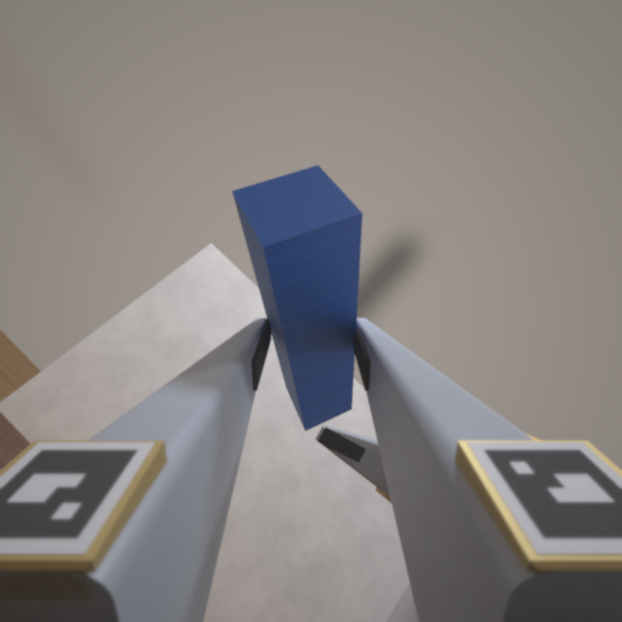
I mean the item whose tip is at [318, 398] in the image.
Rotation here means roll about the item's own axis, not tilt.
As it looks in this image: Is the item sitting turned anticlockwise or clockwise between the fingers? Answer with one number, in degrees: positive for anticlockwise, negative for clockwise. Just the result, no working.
24.0
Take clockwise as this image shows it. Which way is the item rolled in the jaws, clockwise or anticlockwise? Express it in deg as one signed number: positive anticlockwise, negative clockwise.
24.0
